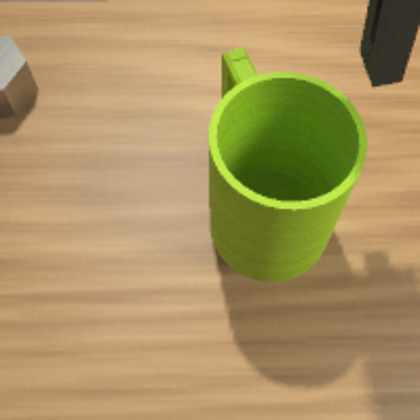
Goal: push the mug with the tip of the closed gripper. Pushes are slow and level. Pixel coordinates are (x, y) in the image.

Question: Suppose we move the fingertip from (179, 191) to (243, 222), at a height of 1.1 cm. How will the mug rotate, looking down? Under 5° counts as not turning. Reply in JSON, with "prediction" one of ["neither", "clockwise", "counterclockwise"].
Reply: {"prediction": "counterclockwise"}
